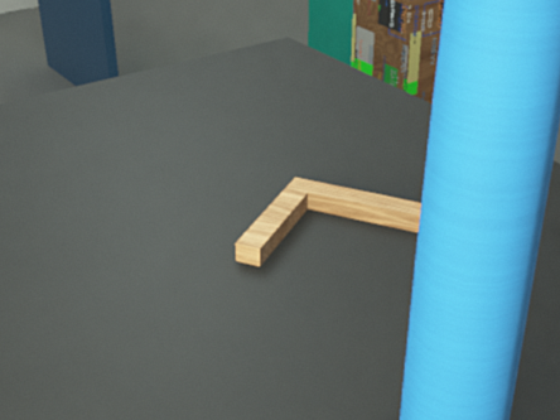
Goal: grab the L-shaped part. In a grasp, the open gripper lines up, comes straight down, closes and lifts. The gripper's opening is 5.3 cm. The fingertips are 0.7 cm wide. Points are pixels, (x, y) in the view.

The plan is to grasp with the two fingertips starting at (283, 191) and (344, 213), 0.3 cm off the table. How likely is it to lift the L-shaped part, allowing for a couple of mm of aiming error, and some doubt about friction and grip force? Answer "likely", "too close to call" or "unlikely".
too close to call
